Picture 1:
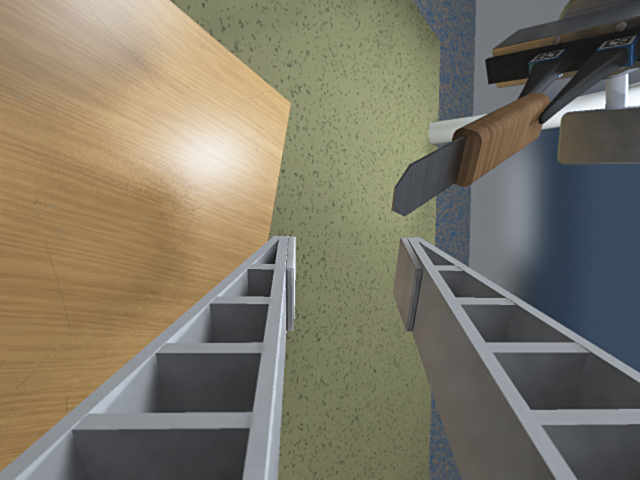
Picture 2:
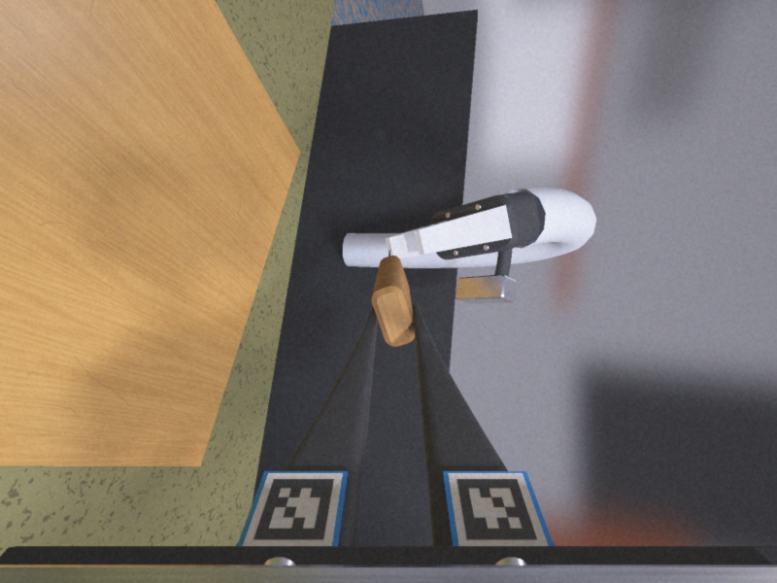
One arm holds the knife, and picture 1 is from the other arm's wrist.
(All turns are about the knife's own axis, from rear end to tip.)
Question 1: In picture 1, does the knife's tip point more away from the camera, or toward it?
toward
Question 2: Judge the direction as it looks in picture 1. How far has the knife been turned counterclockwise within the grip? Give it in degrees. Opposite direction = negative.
-17.9
